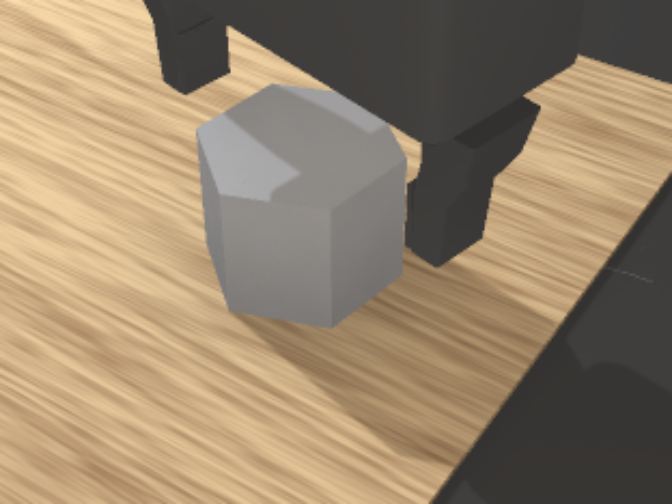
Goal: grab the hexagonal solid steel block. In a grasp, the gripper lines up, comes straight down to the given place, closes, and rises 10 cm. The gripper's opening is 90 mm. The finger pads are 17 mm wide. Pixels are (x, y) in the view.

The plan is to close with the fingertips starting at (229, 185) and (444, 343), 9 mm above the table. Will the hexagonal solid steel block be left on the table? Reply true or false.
false
